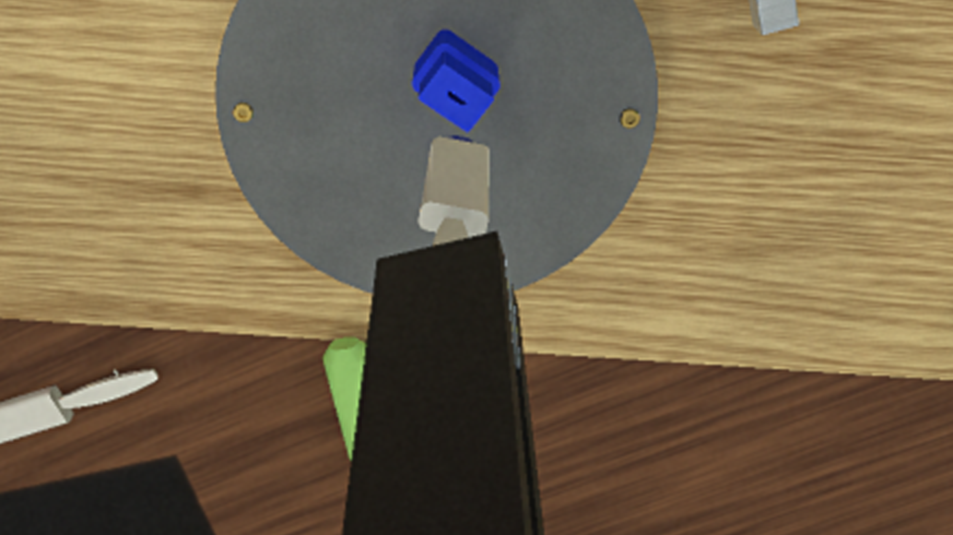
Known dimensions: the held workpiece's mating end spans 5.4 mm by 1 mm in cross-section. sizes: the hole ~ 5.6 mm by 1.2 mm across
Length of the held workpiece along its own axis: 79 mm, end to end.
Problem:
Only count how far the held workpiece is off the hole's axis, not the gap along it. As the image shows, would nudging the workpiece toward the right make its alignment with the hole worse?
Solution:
Yes
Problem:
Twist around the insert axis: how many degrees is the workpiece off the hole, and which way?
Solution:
25°, counterclockwise
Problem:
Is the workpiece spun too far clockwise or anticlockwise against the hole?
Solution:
anticlockwise
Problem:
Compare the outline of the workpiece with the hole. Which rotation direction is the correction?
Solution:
Clockwise
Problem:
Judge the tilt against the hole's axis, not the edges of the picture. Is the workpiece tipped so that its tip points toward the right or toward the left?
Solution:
Its tip points toward the right.
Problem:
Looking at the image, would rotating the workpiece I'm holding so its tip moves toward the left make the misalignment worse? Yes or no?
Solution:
No
